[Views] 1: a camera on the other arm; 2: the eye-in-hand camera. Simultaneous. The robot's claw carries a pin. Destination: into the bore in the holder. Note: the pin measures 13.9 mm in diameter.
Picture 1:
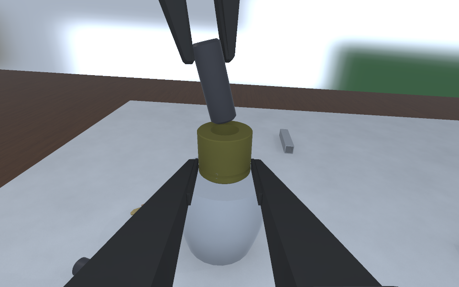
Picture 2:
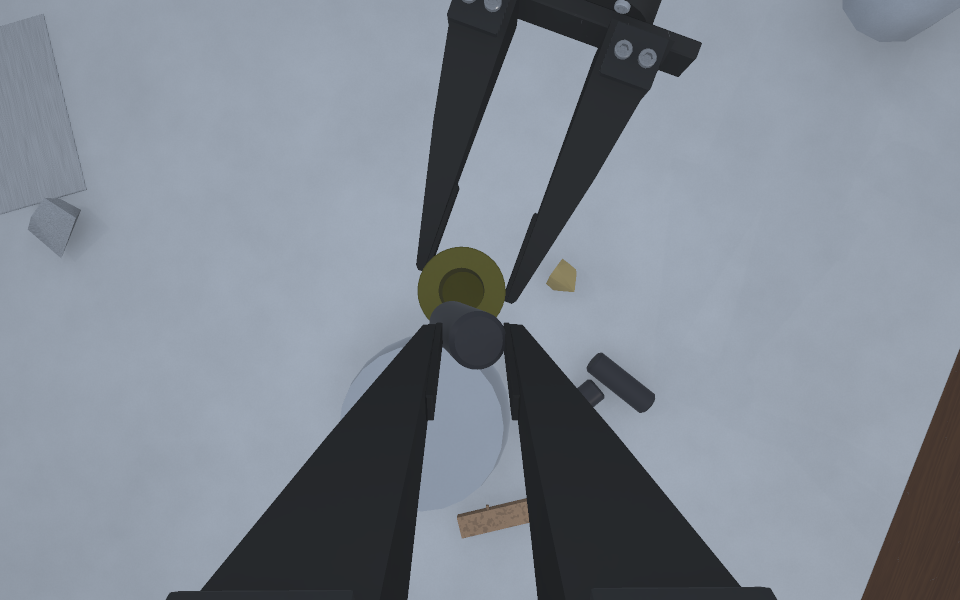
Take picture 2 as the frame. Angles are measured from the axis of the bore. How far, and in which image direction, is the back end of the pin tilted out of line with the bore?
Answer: 12° to the right
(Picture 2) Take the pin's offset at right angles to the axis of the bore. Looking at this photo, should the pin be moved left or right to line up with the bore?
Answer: It should be moved right.
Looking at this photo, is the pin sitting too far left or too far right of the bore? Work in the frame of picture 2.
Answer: It's sitting too far left.
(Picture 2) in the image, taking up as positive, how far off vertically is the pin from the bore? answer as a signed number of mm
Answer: -10.1 mm
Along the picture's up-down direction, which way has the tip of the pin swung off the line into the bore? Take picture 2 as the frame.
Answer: Upward
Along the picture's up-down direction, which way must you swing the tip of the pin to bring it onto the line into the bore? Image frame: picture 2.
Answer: Downward
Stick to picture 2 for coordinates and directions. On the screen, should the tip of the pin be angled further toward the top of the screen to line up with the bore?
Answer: No
